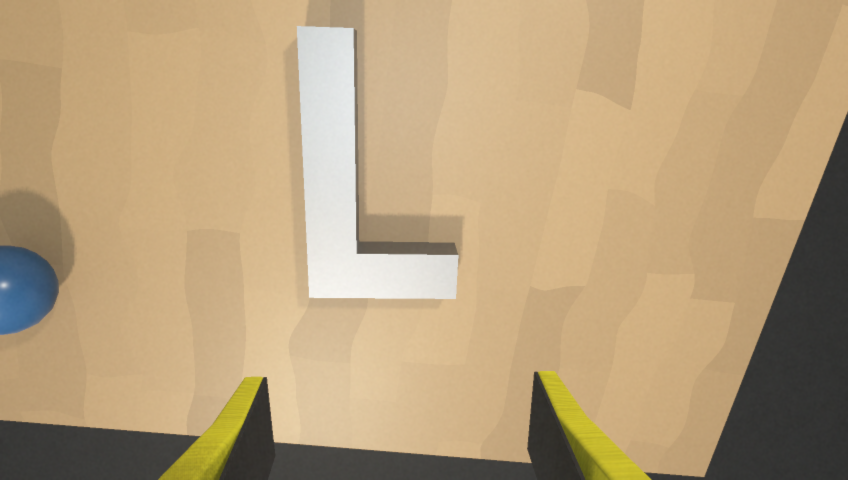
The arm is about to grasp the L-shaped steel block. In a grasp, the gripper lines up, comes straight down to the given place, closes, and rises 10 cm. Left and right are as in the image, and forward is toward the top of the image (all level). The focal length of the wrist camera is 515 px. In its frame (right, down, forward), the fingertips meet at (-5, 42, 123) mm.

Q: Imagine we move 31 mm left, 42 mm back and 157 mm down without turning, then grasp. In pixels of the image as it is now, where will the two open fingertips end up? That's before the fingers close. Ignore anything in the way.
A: (288, 296) and (401, 295)

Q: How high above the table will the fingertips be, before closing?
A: 1 mm

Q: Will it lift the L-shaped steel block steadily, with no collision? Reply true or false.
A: false

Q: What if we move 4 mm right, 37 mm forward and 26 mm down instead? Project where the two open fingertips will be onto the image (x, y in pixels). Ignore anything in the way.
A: (298, 235) and (531, 233)

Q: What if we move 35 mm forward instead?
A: (255, 281) and (540, 278)
